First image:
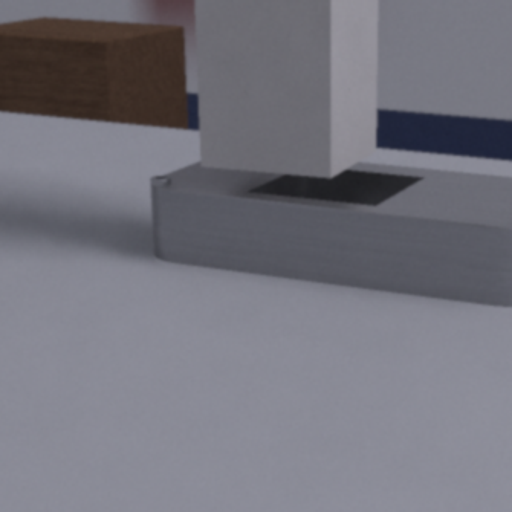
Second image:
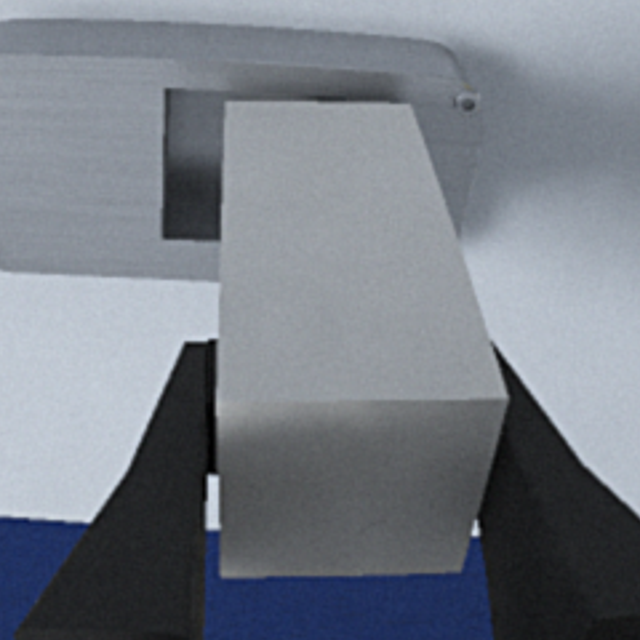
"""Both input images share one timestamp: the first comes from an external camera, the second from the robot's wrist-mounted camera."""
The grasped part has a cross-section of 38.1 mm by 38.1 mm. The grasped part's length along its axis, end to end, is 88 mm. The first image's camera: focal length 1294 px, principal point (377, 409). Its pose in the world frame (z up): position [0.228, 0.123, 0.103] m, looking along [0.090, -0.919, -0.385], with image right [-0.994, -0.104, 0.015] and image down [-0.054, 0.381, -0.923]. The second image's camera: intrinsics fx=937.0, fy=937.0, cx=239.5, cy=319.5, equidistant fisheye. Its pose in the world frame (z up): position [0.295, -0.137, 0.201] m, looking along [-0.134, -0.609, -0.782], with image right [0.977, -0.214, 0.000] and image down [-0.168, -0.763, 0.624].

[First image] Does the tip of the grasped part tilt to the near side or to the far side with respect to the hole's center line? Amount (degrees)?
0°
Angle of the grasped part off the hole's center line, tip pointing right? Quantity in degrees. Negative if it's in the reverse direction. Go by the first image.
0
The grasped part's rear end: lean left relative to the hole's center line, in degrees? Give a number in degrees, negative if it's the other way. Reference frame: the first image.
0
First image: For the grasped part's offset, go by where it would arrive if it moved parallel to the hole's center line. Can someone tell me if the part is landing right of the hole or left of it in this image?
It's landing left of it.
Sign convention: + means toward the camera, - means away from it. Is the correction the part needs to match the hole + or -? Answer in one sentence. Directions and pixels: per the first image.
The correction is +.
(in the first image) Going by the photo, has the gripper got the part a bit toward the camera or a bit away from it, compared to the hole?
A bit away from the camera, 4 mm.
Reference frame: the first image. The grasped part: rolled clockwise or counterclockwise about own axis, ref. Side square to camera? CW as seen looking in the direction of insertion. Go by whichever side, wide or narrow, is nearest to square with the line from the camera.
clockwise
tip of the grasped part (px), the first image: (291, 158)
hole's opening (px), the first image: (338, 184)
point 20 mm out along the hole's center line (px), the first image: (338, 113)
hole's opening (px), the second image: (249, 171)
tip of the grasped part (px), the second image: (314, 182)
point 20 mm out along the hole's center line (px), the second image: (250, 219)
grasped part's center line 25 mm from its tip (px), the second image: (323, 247)
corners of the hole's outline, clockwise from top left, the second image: (164, 87), (346, 98), (326, 247), (161, 239)
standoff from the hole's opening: 6 mm
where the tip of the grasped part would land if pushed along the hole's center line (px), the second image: (312, 167)
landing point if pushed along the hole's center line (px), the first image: (291, 181)
